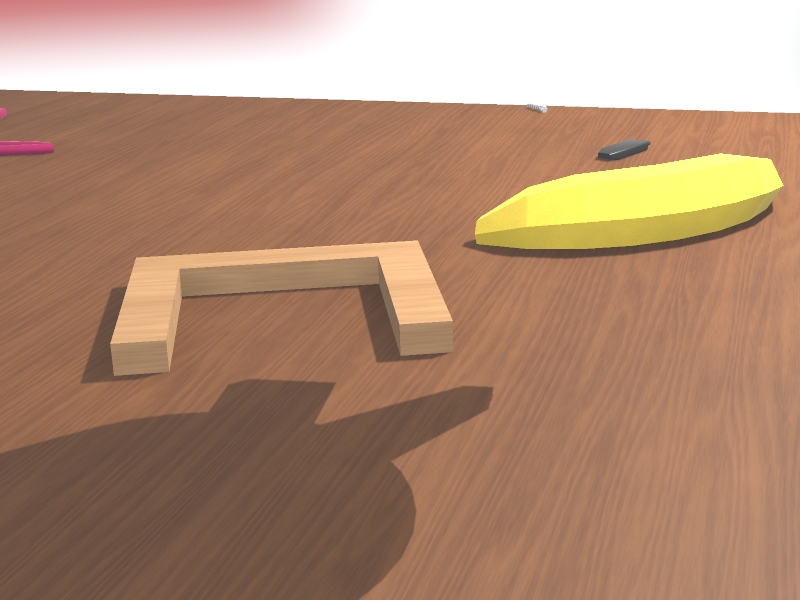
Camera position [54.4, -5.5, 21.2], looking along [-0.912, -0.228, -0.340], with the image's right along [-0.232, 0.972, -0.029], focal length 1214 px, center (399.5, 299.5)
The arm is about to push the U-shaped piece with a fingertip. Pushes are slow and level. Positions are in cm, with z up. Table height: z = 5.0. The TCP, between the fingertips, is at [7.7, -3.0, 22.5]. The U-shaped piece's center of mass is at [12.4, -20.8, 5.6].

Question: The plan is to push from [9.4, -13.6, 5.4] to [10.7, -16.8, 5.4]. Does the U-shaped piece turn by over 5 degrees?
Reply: No
